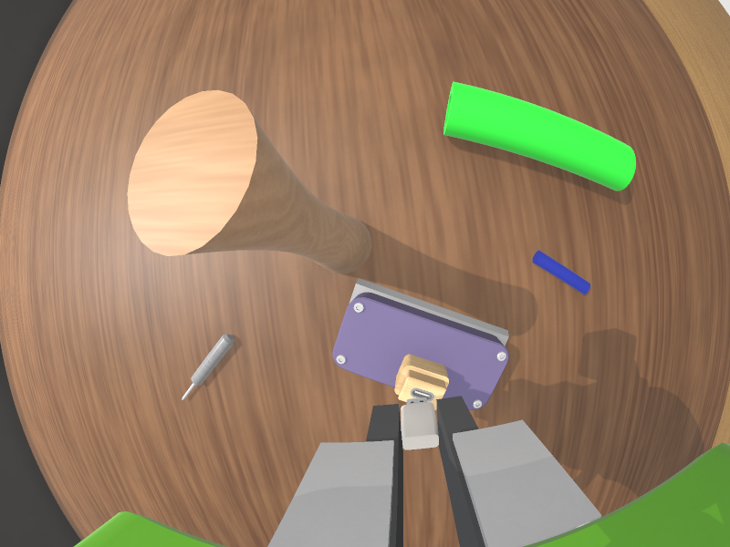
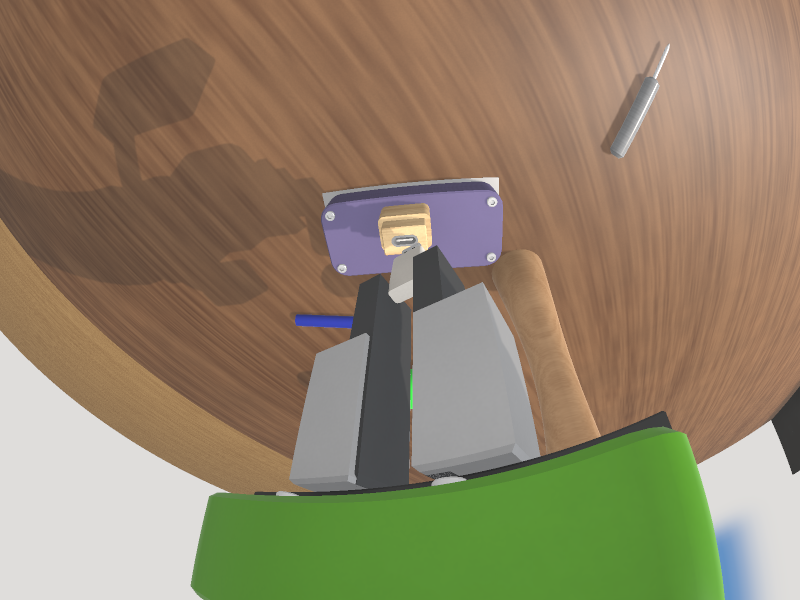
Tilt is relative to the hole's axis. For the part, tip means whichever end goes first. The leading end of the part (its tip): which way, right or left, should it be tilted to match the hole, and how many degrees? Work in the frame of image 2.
Left, 2°
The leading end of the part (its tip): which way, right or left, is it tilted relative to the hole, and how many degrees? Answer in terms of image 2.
Right, 2°
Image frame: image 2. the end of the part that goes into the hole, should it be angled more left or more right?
left
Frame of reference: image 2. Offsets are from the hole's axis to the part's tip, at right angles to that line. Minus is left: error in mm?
2.9 mm
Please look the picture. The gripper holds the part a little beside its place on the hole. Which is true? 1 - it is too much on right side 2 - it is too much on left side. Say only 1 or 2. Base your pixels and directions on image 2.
1
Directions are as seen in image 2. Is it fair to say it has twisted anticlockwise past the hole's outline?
Yes
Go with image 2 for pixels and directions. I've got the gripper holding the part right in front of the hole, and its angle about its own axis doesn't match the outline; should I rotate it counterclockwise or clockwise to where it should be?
Rotate it 26° clockwise.
